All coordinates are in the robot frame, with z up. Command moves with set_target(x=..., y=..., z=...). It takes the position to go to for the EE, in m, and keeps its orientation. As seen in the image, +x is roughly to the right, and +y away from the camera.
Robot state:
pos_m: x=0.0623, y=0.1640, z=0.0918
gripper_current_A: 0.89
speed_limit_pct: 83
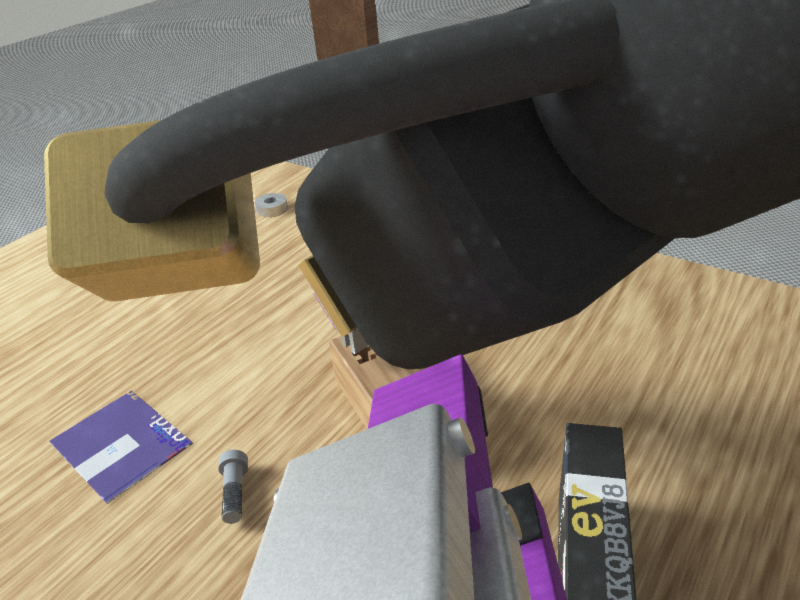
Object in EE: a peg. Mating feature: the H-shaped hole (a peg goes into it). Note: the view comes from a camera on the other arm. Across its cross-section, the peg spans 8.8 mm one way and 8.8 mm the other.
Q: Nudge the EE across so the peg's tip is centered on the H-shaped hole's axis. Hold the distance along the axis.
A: set_target(x=0.0654, y=0.1674, z=0.0918)

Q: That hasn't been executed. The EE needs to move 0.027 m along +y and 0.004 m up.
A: set_target(x=0.0623, y=0.1910, z=0.0958)
